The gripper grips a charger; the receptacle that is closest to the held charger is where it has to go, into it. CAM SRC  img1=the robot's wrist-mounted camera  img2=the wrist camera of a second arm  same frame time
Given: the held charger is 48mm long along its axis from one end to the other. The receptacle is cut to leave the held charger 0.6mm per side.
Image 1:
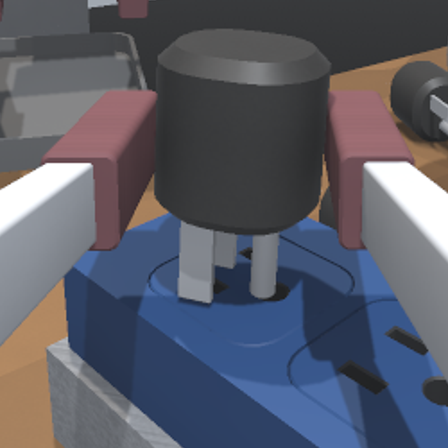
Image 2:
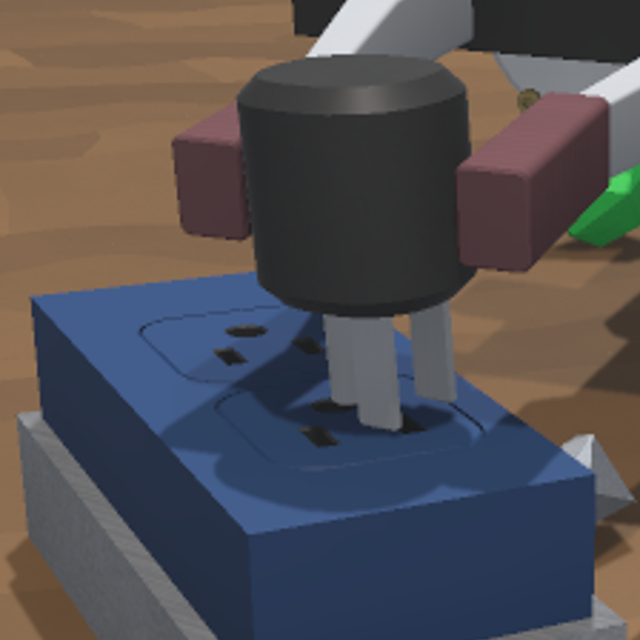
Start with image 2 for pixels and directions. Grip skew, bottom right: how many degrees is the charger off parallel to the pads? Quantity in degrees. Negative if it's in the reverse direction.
4
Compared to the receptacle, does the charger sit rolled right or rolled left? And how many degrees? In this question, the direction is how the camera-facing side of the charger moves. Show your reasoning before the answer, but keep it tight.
Across its bottom, its midline runs from [336, 398] to [426, 416]
Matched to the receptacle, that would run from [359, 391] to [403, 424]
So it's rolled about 29° right
Final answer: 29° right
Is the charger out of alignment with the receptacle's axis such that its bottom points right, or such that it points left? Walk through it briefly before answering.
Bottom at [380, 407]
30 mm back along its center line: [361, 201]
If it were straight, that would be at [376, 201]
The difference has a component of 14.3 px left
At about 7.37 px/mm, that's 14.3 / 7.37 = 1.9 mm
Its rear end leans asin(1.9 / 30) = 4° that way, so its bottom points right
Final answer: Right
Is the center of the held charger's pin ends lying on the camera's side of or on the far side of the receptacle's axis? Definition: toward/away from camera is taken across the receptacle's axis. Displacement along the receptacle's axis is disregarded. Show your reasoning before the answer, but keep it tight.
Image 2: bottom at [380, 407], receptacle at [348, 418]
Image 1: bottom at [233, 286], receptacle at [251, 279]
Let g be the gap along the axis, d the offset away from image 2's camera, and s the offset to the right in image 2
s ≈ 4.6 mm
In image 2 it looks 1.4 mm out along the axis: 0.94 g + 0.34 d = 1.4
In image 1 it looks -1.3 mm out along the axis: 0.84 g - 0.5 d - 0.2 s = -1.3
Solving: g = 0.8 mm, d = 2.0 mm
Final answer: Far side
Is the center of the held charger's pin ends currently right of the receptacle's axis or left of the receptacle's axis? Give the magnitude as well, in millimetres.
4.6 mm right
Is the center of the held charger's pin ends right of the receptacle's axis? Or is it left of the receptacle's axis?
Right
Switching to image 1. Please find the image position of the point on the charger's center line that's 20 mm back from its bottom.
[238, 190]
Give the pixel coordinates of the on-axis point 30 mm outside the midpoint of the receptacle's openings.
[250, 136]
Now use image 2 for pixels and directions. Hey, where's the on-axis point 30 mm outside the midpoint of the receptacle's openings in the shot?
[342, 210]
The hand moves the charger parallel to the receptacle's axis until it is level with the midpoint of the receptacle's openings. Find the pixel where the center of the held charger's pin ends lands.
[380, 412]
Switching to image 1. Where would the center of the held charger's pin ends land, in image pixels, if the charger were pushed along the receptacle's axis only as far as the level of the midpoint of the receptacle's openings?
[233, 290]
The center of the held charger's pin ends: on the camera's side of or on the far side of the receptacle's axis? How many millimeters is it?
3.6 mm to the camera's side
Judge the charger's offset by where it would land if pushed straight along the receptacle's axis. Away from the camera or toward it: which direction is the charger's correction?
Away from the camera.
